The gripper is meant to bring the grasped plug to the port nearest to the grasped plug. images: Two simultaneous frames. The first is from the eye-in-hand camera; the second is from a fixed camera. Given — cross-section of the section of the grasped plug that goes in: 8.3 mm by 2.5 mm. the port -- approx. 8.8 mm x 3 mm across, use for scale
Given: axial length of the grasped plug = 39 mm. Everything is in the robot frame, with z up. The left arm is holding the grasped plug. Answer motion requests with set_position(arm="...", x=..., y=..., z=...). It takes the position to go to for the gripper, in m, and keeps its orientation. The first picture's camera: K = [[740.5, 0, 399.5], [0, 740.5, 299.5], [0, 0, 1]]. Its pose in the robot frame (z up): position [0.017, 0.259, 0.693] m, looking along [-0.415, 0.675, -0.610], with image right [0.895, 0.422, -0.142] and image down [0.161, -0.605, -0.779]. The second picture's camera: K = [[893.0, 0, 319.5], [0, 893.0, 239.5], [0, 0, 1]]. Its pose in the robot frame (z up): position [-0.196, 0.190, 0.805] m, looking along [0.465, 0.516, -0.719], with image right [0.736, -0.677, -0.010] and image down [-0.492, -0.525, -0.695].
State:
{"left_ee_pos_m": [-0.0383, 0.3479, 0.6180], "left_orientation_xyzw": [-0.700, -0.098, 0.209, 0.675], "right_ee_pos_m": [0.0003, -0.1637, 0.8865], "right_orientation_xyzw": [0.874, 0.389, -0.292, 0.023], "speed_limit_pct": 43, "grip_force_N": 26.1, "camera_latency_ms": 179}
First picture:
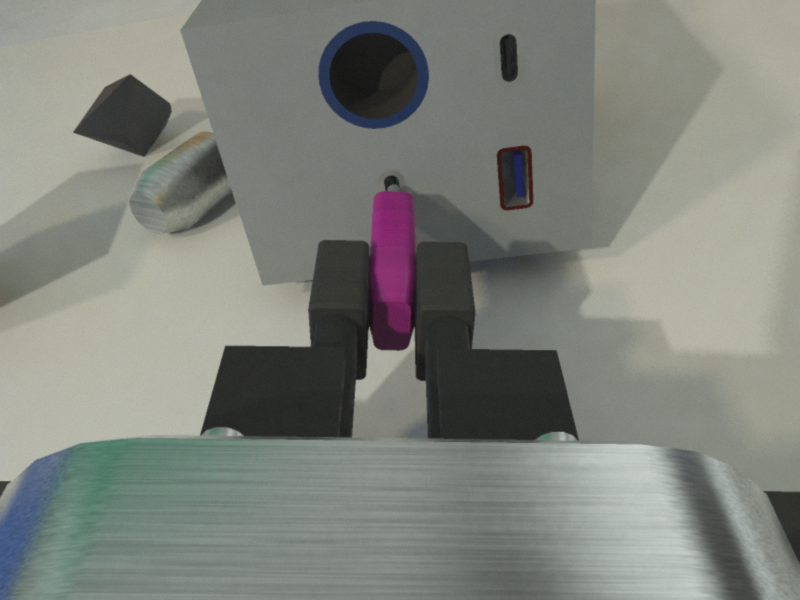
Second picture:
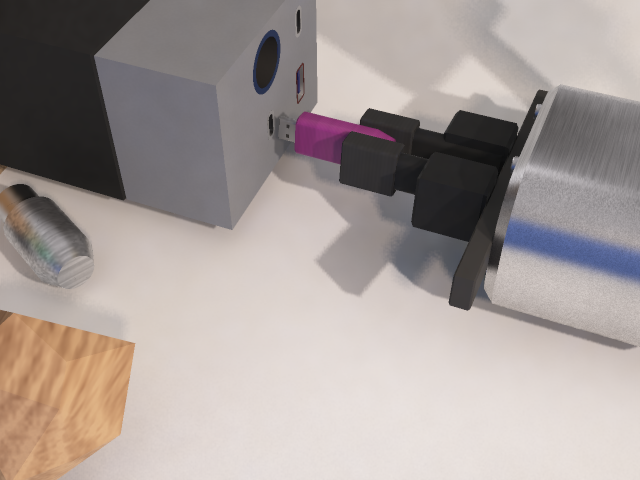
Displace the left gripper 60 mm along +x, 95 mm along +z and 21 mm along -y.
set_position(arm="left", x=0.0217, y=0.3269, z=0.7130)

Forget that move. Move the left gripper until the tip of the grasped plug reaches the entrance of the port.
set_position(arm="left", x=-0.0397, y=0.3508, z=0.6179)
